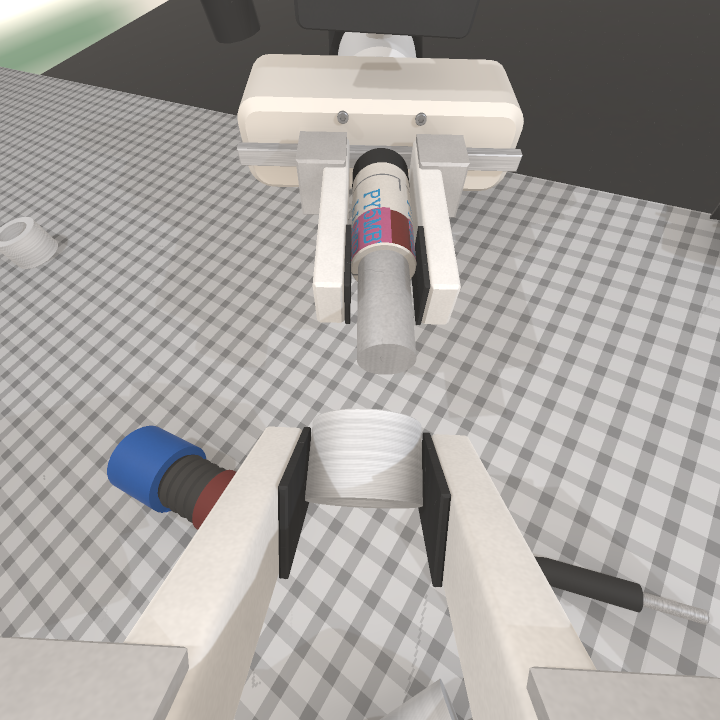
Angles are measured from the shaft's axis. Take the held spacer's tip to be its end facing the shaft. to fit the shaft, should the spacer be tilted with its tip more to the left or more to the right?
left
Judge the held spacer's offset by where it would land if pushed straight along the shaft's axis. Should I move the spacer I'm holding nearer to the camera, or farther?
I should move it farther.
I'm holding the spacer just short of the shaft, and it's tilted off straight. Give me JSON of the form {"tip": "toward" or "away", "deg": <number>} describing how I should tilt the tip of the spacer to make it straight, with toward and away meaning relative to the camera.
{"tip": "away", "deg": 6.5}
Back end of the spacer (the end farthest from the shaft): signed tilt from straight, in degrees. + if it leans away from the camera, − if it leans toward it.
6.5°
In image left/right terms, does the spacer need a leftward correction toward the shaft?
No
